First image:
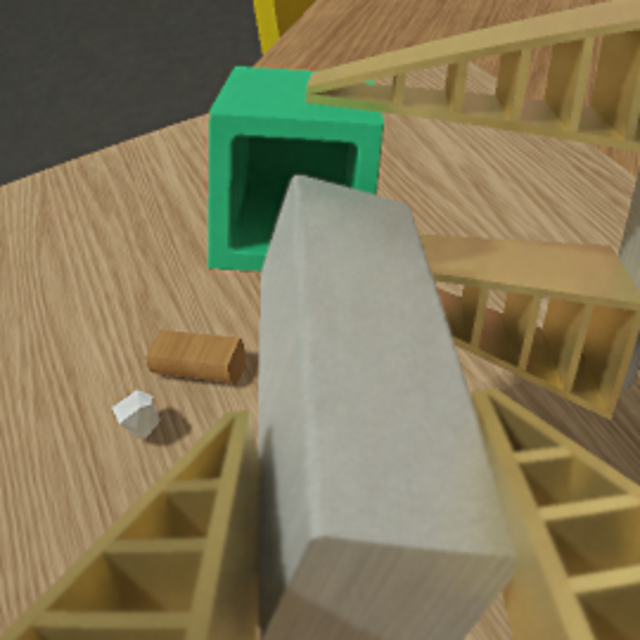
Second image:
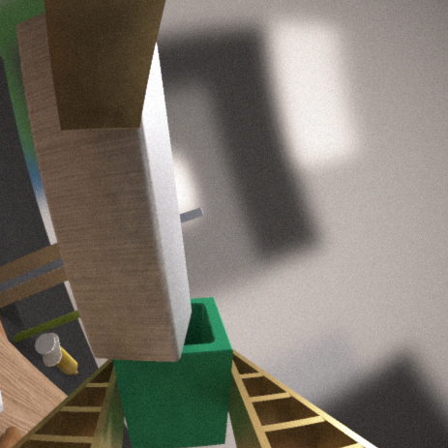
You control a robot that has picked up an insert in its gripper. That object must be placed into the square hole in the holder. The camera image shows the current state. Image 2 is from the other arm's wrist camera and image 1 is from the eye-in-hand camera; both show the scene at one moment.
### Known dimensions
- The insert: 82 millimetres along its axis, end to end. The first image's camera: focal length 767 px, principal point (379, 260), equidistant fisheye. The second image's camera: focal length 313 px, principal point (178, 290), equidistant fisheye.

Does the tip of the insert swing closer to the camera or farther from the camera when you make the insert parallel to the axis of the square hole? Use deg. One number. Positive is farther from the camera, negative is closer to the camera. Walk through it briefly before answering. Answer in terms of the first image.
If it were straight, the insert would be seen about 25° from end-on
It's seen about 30° from end-on
Its rear end leans 30 - 25 = 5° farther from the camera, so its tip points closer to the camera
=> 5

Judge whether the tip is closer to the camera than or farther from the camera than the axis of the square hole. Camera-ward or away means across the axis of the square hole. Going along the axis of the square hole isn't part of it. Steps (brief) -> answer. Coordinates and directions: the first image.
The first image: tip at (334, 242), square hole at (291, 198)
The second image: tip at (145, 332), square hole at (170, 323)
Let g be the gap along the axis, d the offset away from the first image's camera, and s the offset to the right in the first image
s ≈ 8.7 mm
In the first image it looks 7.4 mm out along the axis: 0.37 g + 0.93 d - 0.07 s = 7.4
In the second image it looks -2.1 mm out along the axis: 0.85 g - 0.02 d - 0.52 s = -2.1
Solving: g = 3.0 mm, d = 7.4 mm
=> Farther

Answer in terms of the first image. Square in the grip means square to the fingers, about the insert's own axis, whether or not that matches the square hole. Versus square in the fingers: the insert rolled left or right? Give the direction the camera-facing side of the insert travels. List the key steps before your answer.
Across its tip, its midline runs from (275, 227) to (392, 256)
Square in the fingers, that would run from (273, 248) to (395, 236)
So it's rolled about 23° right
=> Right

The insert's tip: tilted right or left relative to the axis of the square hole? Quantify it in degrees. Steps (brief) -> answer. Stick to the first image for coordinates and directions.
Tip at (334, 242)
50 mm back along its center line: (358, 419)
If it were straight, that would be at (339, 394)
The difference has a component of 21.1 px right
At about 7.19 px/mm, that's 21.1 / 7.19 = 2.9 mm
Its rear end leans asin(2.9 / 50) = 3° that way, so its tip points left
=> Left, 3 degrees

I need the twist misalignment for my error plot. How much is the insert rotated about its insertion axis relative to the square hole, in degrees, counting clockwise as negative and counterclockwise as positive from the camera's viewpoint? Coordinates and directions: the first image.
-14°

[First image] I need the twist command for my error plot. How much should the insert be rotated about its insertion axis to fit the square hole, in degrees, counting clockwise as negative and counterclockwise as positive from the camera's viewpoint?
14°
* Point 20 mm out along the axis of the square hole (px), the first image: (286, 242)
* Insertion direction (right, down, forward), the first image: [-0.06, -0.44, 0.90]
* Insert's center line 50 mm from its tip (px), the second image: (108, 149)
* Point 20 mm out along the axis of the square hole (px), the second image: (166, 263)
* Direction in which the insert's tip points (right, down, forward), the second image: [0.12, 0.87, 0.48]
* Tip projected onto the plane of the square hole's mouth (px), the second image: (146, 340)
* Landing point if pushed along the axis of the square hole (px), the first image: (334, 236)

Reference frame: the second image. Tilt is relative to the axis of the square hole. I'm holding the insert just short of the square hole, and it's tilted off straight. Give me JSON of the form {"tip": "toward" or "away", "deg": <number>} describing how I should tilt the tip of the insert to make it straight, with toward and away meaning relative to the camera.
{"tip": "toward", "deg": 3}

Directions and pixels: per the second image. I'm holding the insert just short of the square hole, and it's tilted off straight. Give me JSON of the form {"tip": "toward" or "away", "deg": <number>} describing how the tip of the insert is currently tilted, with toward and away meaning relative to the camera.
{"tip": "away", "deg": 3}
